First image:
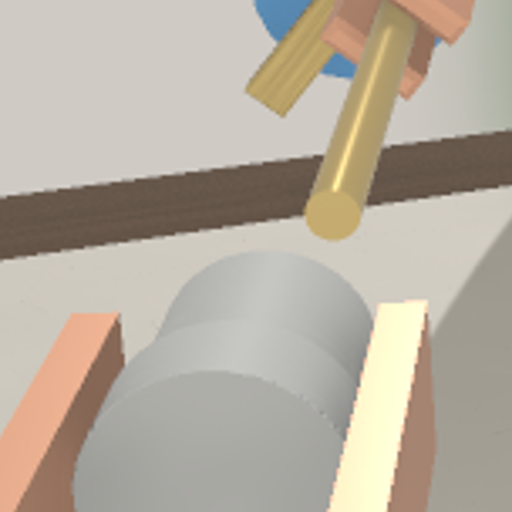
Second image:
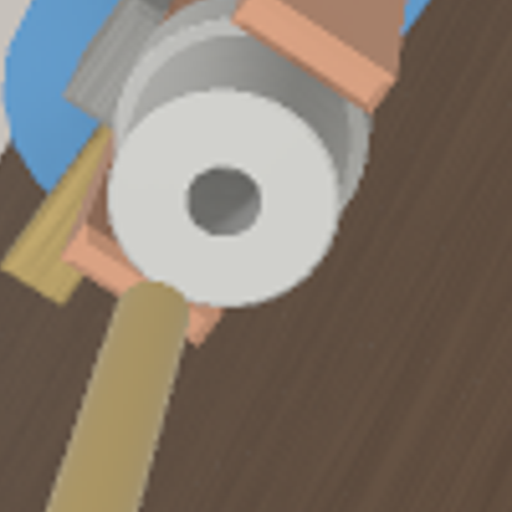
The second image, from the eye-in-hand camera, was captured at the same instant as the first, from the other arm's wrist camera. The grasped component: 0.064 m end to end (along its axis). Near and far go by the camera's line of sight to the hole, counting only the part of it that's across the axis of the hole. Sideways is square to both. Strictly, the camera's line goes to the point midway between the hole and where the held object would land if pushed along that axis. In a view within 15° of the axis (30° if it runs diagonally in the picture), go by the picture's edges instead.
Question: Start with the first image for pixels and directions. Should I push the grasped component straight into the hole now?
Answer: Not yet. Shift the grasped component 1.5 mm left and 2.9 mm away from the camera. Then push it straight in.
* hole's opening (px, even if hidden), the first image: (271, 345)
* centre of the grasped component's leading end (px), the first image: (332, 215)
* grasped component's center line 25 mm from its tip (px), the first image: (363, 121)
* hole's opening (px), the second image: (224, 201)
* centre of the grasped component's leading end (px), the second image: (152, 315)
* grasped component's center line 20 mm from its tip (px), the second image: (117, 429)
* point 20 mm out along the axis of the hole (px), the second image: (199, 293)
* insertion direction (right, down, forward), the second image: [-0.07, -0.28, 0.96]
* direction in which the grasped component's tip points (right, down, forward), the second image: [-0.07, -0.28, 0.96]
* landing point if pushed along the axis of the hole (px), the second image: (184, 210)
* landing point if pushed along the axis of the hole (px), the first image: (297, 322)
